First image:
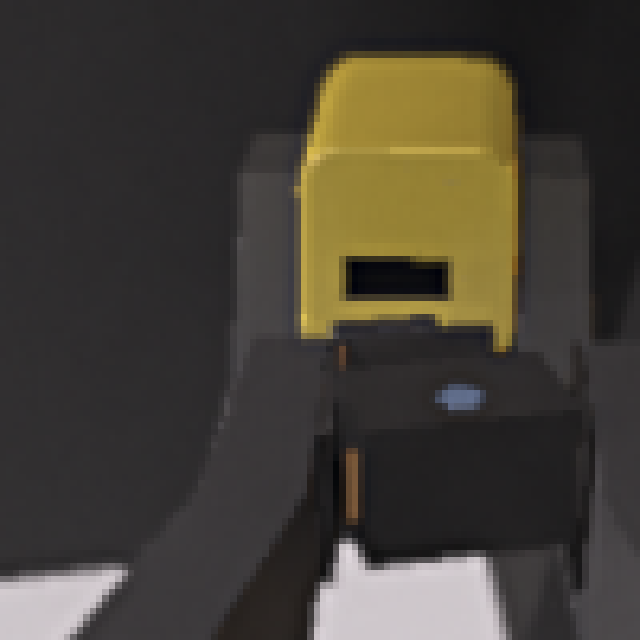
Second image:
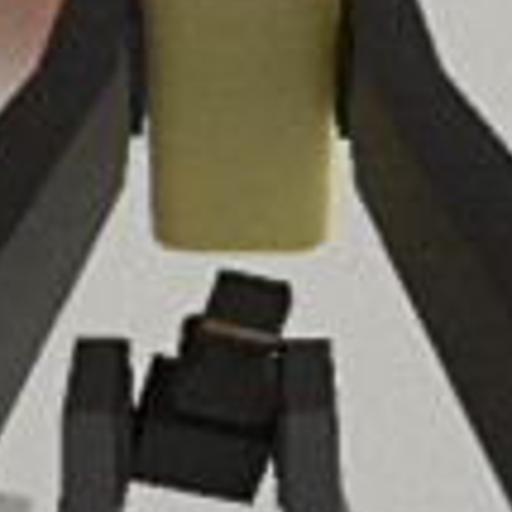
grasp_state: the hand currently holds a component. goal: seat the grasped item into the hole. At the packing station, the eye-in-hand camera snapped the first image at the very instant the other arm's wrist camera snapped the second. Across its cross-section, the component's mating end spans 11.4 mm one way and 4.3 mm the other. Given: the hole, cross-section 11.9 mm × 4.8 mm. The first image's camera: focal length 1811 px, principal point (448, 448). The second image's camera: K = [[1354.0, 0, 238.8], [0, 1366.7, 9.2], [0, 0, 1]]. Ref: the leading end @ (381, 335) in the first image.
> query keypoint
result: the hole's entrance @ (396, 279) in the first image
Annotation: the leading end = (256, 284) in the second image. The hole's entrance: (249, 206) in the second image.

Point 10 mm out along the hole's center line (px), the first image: (392, 312)
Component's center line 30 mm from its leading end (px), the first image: (453, 455)
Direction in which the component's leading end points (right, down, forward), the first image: [-0.26, -0.43, 0.87]
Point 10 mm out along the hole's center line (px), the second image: (248, 261)
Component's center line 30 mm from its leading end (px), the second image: (203, 427)
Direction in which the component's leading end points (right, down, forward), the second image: [0.27, -0.83, -0.49]
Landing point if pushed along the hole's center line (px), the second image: (257, 212)
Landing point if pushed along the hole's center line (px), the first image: (386, 291)
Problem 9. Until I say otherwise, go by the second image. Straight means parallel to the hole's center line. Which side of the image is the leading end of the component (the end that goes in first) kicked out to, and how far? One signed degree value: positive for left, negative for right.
-15°
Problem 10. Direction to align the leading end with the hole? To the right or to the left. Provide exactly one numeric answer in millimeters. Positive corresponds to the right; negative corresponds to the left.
-1
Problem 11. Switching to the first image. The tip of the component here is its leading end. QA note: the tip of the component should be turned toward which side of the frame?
Right
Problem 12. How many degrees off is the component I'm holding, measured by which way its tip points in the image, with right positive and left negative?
-15°
